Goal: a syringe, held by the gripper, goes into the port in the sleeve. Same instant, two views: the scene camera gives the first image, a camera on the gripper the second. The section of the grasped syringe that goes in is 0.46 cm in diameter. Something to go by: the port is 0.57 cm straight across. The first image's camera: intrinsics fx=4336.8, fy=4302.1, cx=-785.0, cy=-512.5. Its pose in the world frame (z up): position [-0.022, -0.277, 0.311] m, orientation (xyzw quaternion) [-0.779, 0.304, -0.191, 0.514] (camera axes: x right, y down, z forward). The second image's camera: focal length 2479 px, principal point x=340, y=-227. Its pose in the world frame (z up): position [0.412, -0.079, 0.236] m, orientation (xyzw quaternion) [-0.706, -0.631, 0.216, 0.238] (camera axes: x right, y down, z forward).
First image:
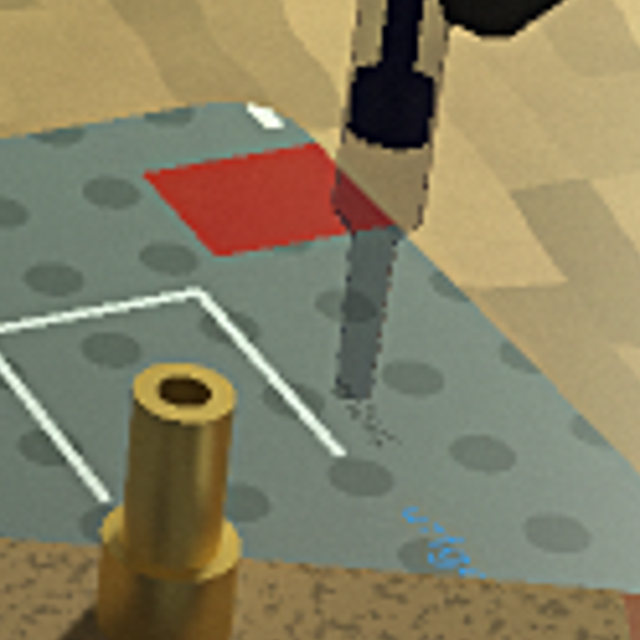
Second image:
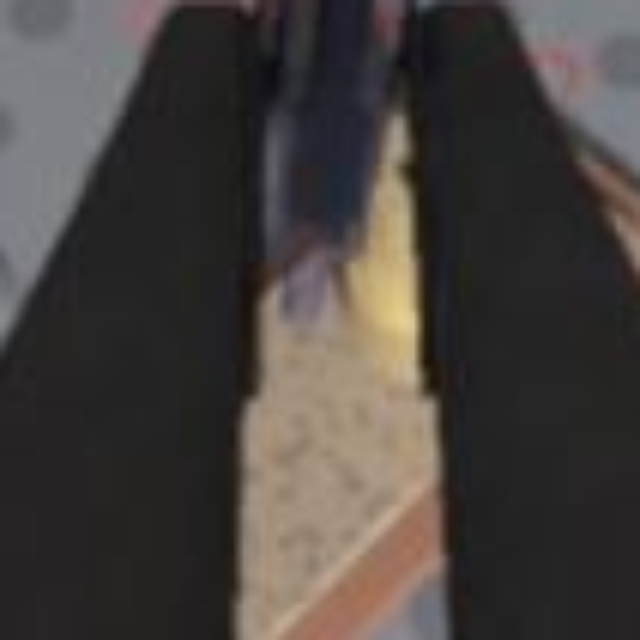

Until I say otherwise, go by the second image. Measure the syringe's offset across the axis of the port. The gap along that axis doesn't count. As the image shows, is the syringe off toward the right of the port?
No
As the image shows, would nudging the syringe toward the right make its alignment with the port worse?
No
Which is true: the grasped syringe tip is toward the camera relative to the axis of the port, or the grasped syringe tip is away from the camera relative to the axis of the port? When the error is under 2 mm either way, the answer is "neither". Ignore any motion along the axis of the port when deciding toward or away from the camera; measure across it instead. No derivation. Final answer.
toward
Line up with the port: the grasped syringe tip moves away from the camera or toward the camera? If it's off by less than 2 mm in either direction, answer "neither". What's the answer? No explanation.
away
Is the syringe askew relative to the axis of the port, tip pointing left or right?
left
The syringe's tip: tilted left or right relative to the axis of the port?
left
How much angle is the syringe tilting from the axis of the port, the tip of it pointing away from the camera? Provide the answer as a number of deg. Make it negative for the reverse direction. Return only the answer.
+7
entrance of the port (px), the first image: x=184, y=392
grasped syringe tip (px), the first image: x=353, y=391
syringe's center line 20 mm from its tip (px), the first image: x=376, y=220
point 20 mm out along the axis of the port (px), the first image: x=198, y=232
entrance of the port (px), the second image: x=426, y=165
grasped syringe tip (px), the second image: x=303, y=306
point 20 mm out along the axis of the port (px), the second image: x=432, y=47
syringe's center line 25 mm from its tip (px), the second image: x=317, y=199
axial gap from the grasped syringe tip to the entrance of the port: 0 mm
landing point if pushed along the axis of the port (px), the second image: x=303, y=308
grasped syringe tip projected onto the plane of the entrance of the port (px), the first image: x=353, y=394
